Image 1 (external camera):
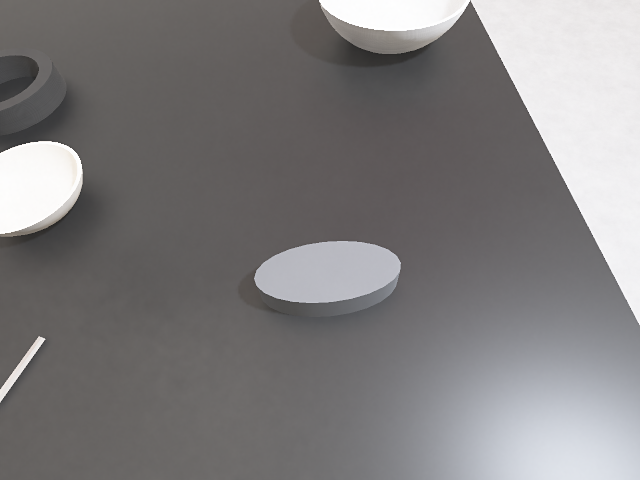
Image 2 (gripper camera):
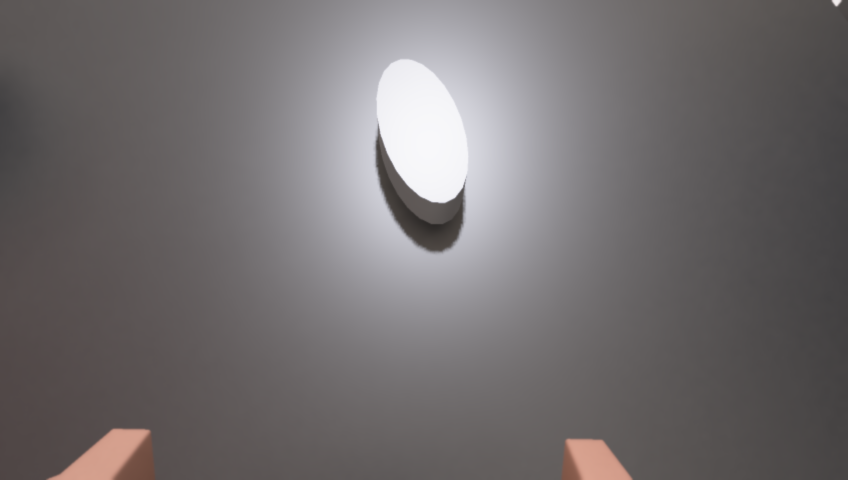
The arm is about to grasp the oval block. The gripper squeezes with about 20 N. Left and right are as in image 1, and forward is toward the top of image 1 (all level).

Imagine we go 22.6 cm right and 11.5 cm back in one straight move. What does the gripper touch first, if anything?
Nothing
